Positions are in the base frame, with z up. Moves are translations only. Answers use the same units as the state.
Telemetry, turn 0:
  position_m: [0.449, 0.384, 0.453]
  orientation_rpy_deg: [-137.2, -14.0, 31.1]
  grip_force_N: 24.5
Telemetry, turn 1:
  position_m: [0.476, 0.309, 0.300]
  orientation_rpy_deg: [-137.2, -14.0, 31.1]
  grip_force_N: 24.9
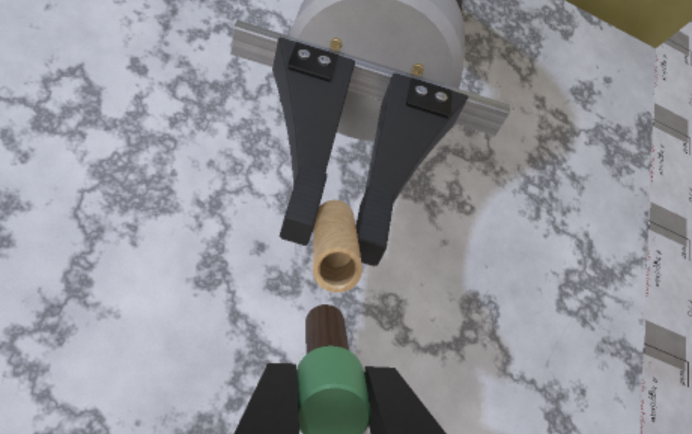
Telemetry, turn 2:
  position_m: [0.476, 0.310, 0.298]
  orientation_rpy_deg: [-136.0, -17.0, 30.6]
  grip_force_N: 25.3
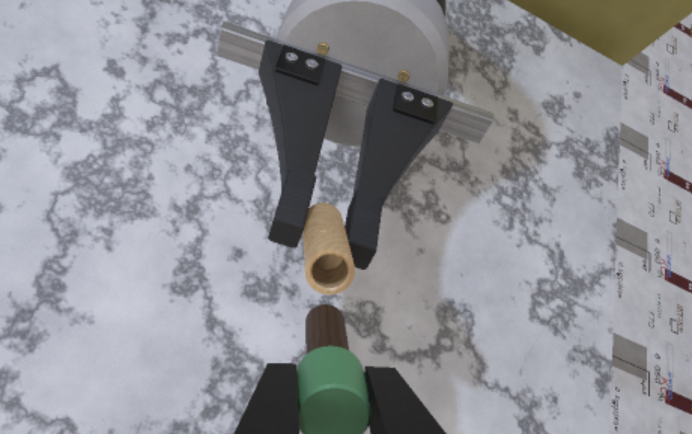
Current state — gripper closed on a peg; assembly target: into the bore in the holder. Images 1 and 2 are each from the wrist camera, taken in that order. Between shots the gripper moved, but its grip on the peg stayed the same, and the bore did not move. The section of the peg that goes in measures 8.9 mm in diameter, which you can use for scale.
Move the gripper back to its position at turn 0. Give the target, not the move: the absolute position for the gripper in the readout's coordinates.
[0.449, 0.384, 0.453]
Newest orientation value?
[-136.0, -17.0, 30.6]
